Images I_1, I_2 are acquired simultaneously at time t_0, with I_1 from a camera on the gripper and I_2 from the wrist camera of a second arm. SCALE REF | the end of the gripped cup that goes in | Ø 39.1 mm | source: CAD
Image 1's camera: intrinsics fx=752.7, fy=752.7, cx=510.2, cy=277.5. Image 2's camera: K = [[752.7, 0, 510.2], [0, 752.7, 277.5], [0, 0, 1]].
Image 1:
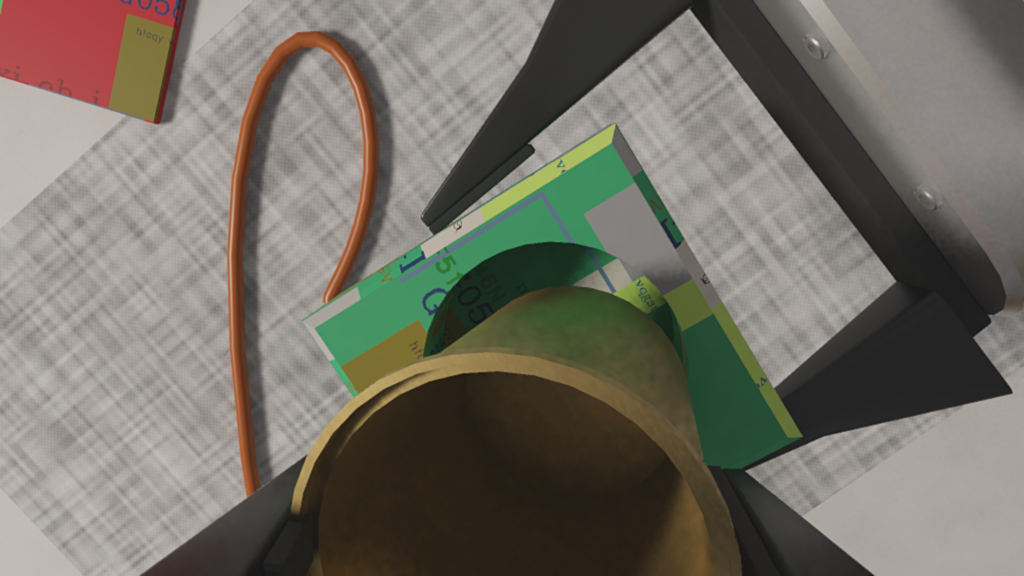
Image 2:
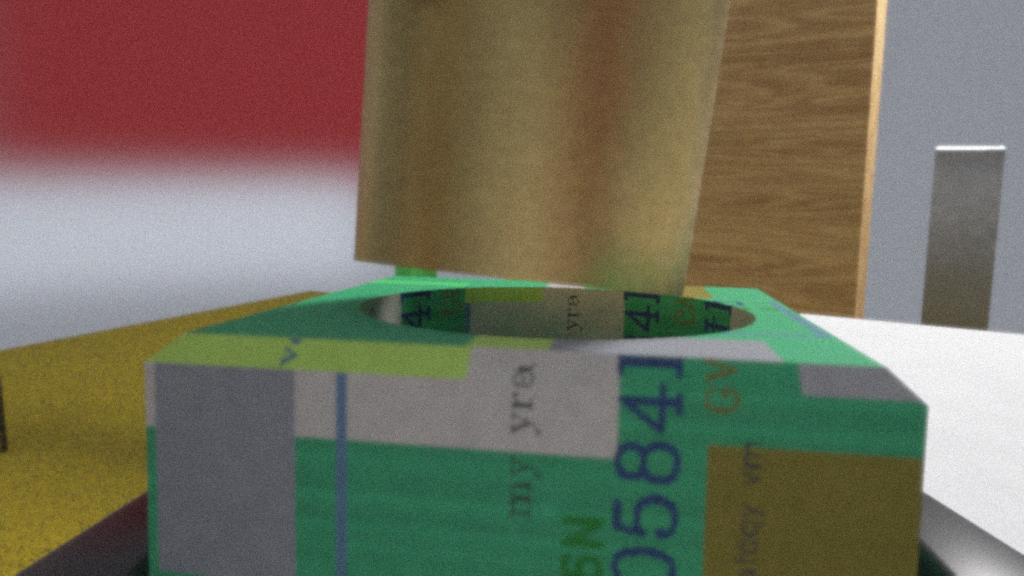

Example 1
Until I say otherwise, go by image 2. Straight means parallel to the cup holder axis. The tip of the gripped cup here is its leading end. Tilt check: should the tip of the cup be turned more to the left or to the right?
right

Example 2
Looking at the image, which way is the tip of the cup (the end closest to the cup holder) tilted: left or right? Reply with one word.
left

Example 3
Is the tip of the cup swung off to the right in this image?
No.

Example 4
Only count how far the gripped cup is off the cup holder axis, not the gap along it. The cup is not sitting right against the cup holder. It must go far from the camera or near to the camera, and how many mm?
Far from the camera, by 0.6 mm.

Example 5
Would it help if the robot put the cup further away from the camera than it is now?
Yes

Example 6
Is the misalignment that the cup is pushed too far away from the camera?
No

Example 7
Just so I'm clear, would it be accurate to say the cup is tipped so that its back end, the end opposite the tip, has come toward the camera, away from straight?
No

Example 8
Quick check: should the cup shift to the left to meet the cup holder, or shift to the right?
It should shift to the right.

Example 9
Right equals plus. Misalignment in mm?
-4.4 mm
